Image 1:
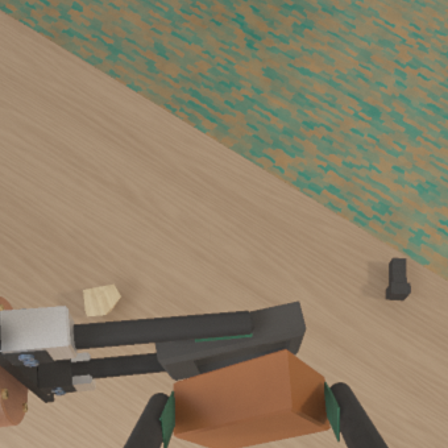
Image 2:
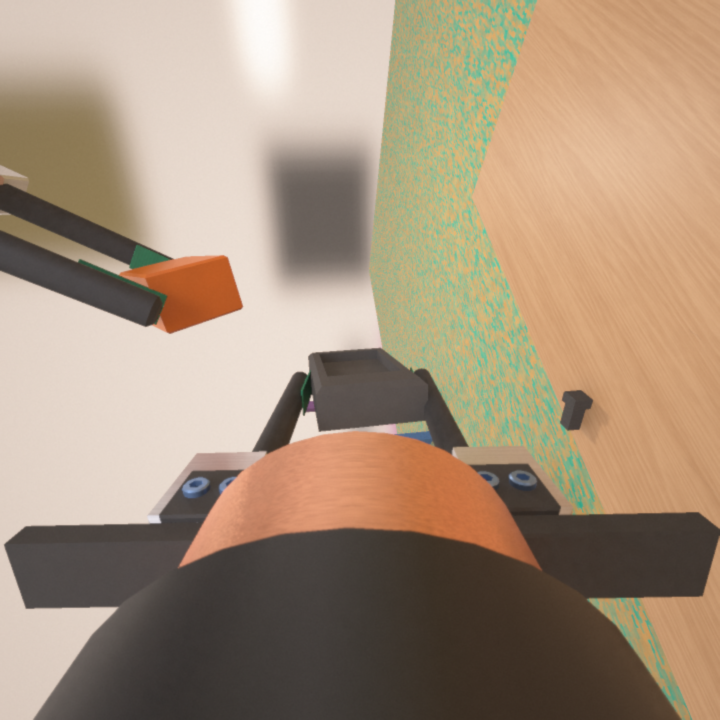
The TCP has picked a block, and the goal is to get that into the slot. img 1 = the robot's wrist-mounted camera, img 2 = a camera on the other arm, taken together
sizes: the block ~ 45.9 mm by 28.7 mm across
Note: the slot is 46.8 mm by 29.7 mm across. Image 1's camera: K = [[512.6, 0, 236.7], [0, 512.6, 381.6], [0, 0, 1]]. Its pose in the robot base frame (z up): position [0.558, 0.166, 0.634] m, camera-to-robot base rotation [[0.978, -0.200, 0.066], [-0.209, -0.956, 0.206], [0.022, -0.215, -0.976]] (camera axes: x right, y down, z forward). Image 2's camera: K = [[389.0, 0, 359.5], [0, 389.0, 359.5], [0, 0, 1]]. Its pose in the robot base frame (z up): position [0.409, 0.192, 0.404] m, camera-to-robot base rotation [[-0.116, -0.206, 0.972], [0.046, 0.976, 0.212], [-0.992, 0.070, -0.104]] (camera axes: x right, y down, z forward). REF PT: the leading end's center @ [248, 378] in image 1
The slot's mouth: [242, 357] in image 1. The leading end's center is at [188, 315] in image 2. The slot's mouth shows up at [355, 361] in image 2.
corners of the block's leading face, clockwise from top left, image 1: [176, 381], [285, 349], [321, 374], [219, 400]
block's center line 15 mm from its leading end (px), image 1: [251, 418]
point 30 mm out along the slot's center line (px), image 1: [255, 416]
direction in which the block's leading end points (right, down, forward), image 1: [-0.04, -0.93, 0.37]
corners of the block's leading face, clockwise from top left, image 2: [141, 320], [201, 301], [240, 309], [170, 334]
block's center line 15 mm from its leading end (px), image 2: [174, 278]
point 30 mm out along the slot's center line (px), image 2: [352, 293]
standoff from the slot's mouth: 24.8 mm
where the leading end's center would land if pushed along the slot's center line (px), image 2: [196, 374]
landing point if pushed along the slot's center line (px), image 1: [234, 313]
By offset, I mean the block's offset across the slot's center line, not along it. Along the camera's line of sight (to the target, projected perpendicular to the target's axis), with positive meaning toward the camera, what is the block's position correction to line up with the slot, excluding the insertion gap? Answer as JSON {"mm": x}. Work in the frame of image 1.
{"mm": -68.1}
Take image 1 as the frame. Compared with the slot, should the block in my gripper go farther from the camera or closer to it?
It should go farther from the camera.
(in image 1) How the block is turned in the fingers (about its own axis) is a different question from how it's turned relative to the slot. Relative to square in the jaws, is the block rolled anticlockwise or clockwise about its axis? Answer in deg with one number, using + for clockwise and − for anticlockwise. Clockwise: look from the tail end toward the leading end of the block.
-30
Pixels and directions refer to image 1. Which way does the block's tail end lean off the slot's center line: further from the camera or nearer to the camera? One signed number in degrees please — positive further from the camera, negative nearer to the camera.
-10
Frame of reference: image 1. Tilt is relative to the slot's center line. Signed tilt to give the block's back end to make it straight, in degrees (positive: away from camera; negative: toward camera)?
+10°
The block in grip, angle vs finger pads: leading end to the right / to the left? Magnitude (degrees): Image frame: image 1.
0°
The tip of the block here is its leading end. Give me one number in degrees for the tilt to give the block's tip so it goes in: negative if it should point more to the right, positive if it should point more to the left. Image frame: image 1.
+9°
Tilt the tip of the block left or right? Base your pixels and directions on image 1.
Left
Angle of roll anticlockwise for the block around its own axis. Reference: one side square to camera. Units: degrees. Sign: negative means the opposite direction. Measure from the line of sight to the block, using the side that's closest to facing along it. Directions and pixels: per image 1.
31
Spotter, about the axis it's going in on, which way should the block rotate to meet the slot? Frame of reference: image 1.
Clockwise
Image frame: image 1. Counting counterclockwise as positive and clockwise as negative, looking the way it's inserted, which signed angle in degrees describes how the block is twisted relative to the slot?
30°
